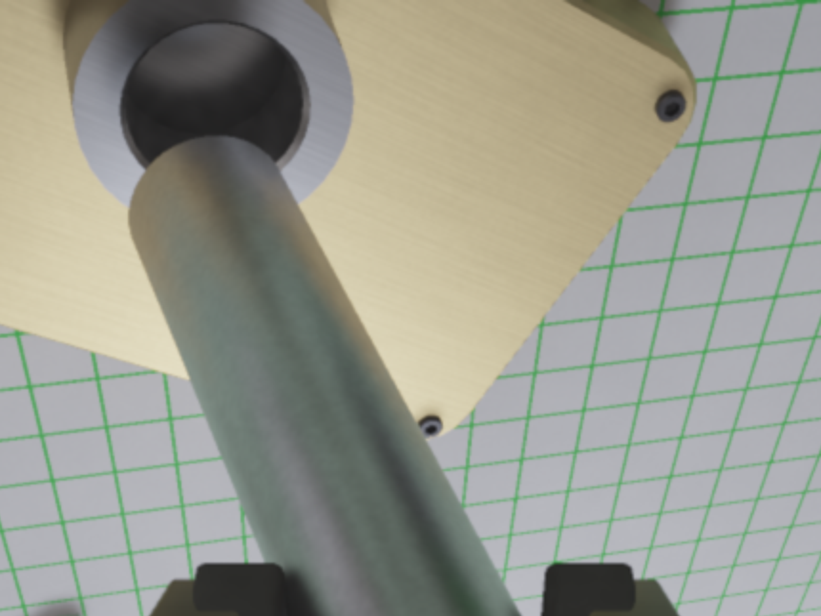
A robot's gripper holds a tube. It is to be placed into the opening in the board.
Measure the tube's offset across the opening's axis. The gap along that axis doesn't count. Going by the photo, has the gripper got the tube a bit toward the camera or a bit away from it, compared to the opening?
A bit away from the camera, 3.8 mm.
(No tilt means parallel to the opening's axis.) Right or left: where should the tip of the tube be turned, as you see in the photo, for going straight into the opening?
right
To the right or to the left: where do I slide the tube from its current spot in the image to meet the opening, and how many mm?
To the right, 3.3 mm
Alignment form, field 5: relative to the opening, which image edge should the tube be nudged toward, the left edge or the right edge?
Right edge
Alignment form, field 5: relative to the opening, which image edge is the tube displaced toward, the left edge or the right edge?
Left edge
